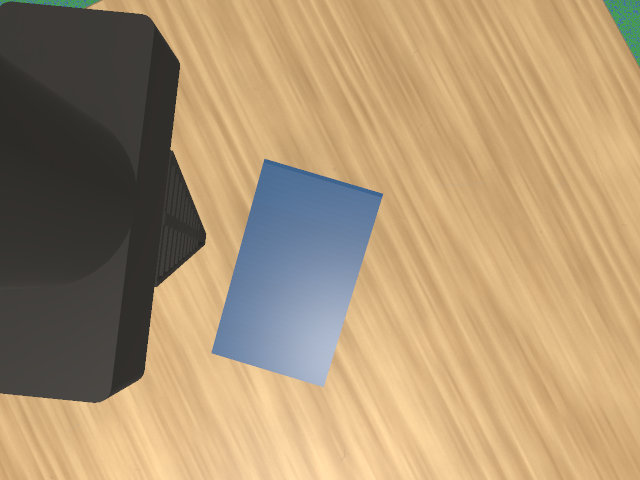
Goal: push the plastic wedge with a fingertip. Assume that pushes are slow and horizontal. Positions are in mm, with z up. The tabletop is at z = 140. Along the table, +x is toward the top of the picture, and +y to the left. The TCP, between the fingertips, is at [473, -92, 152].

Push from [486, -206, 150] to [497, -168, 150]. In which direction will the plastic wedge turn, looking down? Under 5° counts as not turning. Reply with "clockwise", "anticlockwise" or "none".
anticlockwise
